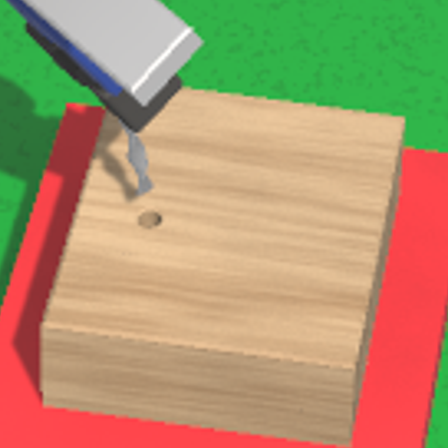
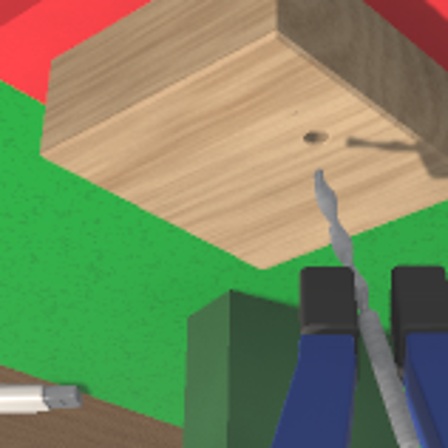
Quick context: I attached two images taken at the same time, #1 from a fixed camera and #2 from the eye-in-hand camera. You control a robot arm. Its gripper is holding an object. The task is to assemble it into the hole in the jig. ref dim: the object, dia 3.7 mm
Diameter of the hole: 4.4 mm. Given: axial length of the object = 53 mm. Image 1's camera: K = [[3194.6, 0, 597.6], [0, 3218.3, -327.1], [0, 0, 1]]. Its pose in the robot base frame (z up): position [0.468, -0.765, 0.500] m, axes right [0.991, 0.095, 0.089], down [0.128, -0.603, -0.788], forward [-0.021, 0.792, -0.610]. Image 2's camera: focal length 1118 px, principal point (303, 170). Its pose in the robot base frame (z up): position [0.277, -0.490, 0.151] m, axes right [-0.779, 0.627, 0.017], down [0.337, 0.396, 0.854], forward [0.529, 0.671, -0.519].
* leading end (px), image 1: (145, 190)
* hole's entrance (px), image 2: (317, 139)
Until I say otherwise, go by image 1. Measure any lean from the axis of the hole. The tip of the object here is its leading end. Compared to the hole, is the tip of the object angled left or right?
Right.
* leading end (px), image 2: (318, 174)
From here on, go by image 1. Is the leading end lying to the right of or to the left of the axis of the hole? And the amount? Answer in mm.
left, 0.8 mm
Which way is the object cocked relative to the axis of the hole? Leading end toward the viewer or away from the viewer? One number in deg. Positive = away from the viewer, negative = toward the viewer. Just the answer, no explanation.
-10
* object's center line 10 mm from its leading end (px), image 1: (135, 148)
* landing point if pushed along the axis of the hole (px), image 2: (317, 135)
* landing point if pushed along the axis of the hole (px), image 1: (145, 220)
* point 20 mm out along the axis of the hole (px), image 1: (149, 144)
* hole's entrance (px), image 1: (149, 217)
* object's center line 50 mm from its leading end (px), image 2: (406, 430)
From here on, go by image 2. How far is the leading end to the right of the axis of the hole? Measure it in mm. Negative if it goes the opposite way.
0.0
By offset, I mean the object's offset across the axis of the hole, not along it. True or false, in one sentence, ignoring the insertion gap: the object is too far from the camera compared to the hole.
False, it is not too far from the camera.
